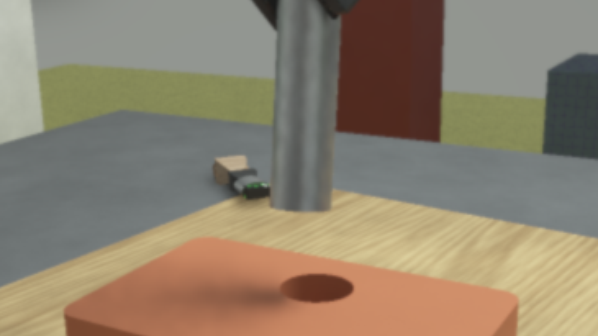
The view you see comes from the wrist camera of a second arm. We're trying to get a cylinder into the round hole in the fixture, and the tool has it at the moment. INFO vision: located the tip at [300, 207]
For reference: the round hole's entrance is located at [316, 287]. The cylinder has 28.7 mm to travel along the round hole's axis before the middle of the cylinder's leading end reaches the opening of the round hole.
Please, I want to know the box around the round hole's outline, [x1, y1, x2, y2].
[279, 273, 354, 302]
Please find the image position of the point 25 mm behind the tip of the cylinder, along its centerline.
[304, 128]
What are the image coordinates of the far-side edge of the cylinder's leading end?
[300, 203]
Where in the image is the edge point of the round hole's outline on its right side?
[354, 287]
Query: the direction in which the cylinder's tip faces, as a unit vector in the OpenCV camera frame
[-0.04, 0.99, 0.12]
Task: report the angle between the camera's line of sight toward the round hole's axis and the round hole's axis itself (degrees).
67
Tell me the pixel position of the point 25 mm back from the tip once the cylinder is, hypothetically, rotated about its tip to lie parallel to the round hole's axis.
[299, 130]
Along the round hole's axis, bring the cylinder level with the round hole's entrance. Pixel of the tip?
[301, 292]
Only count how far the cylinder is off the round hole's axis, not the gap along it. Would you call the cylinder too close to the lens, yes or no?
Yes
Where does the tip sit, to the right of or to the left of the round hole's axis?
Left
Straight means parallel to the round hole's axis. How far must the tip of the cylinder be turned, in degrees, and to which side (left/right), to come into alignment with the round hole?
3 degrees, right
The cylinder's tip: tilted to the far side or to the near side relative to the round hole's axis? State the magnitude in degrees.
10° to the near side
